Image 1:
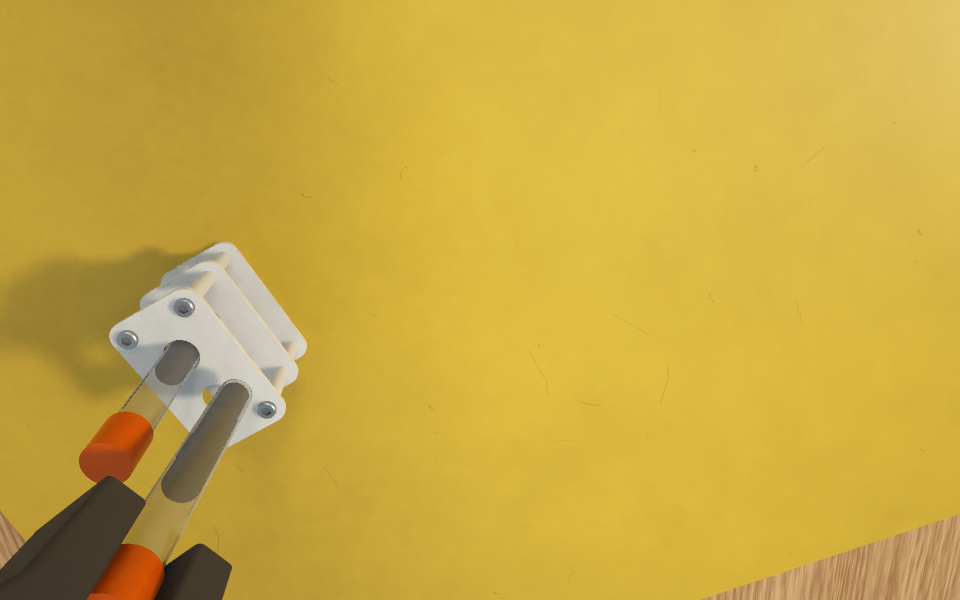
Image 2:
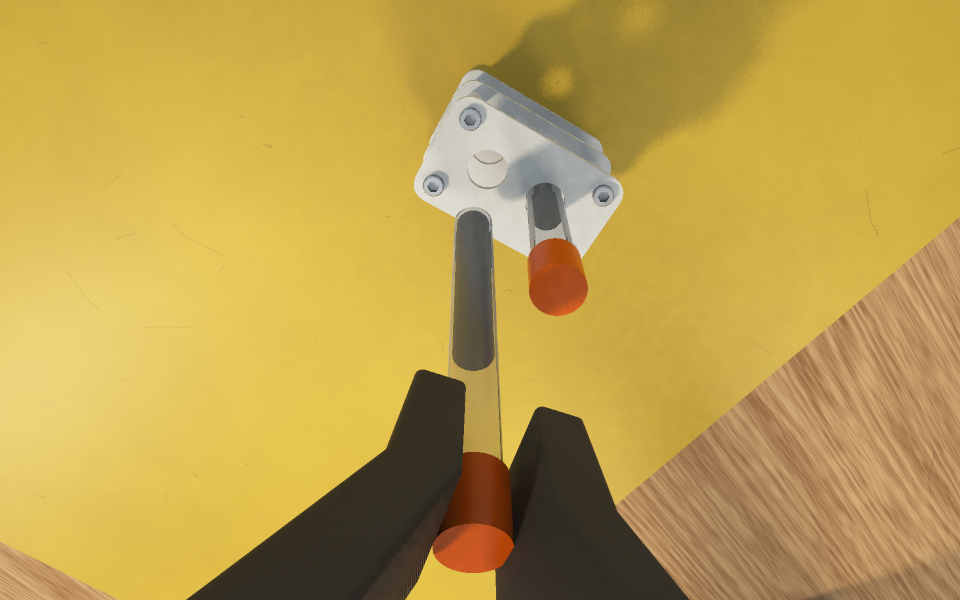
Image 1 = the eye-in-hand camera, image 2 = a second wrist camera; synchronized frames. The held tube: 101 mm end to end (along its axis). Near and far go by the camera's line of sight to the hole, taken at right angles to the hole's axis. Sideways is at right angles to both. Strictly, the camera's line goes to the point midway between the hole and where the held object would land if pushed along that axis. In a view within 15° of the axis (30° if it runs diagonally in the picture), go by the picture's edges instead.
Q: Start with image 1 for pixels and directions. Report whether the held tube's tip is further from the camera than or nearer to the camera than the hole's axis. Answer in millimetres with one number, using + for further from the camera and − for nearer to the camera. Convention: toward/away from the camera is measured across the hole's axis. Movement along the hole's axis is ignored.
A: -11.3
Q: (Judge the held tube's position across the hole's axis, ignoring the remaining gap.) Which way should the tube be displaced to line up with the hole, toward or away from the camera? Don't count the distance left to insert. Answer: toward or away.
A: away
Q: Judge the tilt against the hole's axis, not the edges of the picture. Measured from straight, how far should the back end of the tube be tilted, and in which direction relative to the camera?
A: 8.4°, away from the camera
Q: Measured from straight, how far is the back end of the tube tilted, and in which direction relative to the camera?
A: 8.4°, toward the camera
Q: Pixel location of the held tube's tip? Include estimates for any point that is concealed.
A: (235, 393)
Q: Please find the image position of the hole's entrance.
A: (218, 399)
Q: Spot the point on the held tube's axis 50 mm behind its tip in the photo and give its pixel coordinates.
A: (188, 473)
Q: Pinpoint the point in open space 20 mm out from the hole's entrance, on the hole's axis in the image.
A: (200, 434)
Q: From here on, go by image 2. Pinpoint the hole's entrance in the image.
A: (487, 169)
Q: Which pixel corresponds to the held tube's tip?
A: (473, 221)
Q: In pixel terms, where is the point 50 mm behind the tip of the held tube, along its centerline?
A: (473, 337)
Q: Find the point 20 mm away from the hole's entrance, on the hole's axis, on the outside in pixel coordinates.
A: (485, 192)
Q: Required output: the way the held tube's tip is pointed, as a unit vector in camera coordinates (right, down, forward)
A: [-0.01, -0.58, 0.82]
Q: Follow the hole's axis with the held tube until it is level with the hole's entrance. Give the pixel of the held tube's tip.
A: (474, 209)
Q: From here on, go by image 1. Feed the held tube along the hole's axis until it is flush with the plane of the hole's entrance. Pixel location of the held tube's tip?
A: (243, 377)
